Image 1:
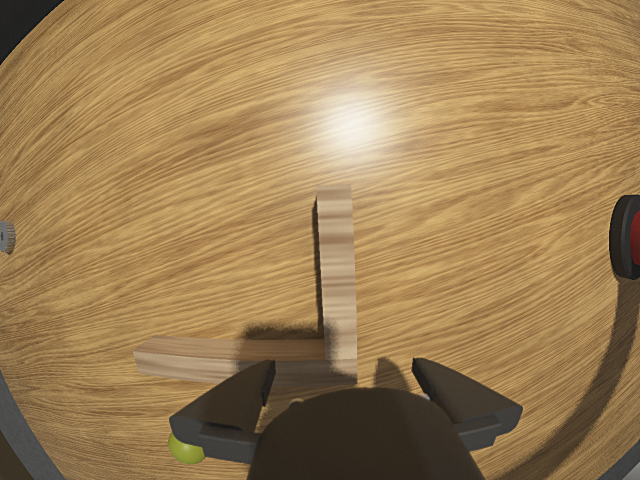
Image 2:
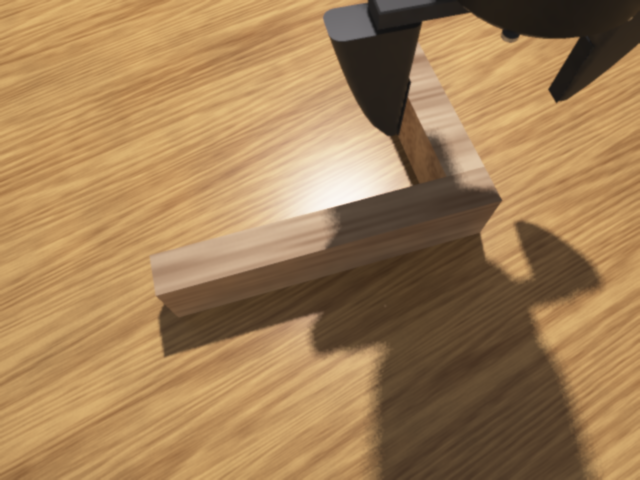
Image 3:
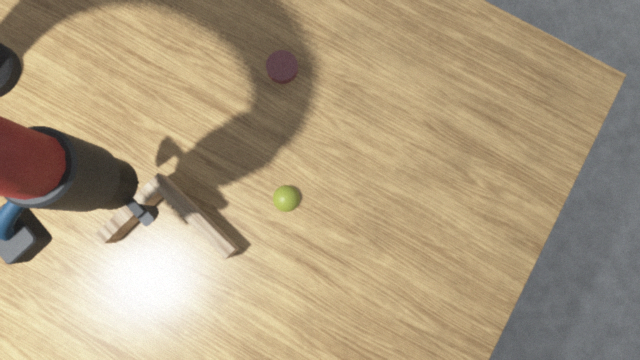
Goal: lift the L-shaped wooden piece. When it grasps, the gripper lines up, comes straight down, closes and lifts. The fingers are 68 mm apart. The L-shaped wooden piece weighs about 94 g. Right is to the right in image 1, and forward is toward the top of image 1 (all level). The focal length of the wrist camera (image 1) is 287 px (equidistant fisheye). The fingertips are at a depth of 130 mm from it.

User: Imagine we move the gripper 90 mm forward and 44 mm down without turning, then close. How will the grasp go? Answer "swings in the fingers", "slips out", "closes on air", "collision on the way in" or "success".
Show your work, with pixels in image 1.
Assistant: Open fingertips: (284, 188) and (397, 189)
Their height above the table: 18 mm
Way in: clear.
The fingers overlap it by 15 mm from their tips.
Width at the pads: 18 mm
Once gripped, the pads press on it head-on.
Weight: about 94 g
Center of mass: (274, 329), 95 mm horizontally from the middle of where it's gripped
The pads can hold that.
Answer: success
